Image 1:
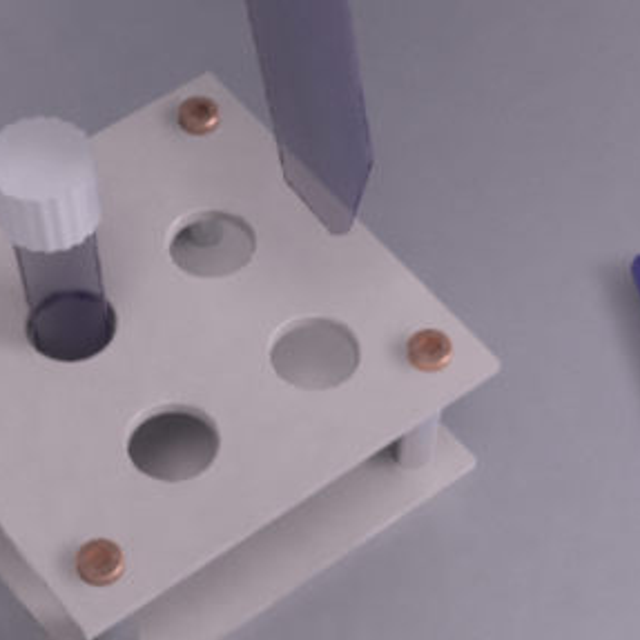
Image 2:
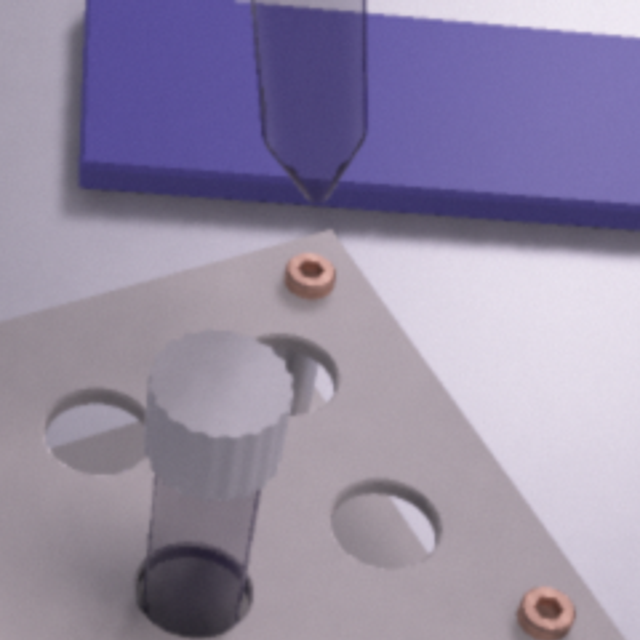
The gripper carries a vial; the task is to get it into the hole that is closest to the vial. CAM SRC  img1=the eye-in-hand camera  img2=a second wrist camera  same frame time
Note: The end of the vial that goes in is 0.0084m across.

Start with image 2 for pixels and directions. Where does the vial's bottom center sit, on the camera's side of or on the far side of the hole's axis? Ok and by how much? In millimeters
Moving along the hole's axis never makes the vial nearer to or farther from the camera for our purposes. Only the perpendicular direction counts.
1.9 mm to the far side
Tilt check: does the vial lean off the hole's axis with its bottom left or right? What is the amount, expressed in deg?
9° right
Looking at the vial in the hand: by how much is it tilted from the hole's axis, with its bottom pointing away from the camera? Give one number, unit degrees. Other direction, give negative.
+11
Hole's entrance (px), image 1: (313, 351)
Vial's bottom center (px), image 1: (340, 228)
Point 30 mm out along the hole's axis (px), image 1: (324, 146)
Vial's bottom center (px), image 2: (317, 192)
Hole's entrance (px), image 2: (285, 373)
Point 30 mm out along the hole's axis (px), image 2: (334, 97)
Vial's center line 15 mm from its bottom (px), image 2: (311, 56)
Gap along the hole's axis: 19.2 mm
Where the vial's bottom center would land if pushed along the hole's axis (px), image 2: (287, 358)
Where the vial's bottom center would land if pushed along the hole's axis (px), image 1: (331, 350)
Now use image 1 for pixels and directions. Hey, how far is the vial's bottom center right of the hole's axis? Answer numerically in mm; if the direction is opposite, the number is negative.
+1.9
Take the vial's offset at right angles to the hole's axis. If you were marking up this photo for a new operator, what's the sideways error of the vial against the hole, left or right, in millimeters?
Right, 1.9 mm
